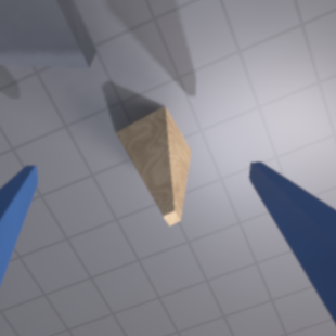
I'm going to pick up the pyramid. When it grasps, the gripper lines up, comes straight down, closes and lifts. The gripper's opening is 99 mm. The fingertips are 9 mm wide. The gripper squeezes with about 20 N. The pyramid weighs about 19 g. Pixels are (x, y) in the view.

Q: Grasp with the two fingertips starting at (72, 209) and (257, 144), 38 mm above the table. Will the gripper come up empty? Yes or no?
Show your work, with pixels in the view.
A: Way in: clear.
The fingers overlap it by 30 mm from their tips.
Width at the pads: 19 mm
Once gripped, the pads press on it about 15° from head-on.
Weight: about 19 g
Center of mass: (157, 158), 0 mm horizontally from the middle of where it's gripped
The pads can hold that.
Answer: No
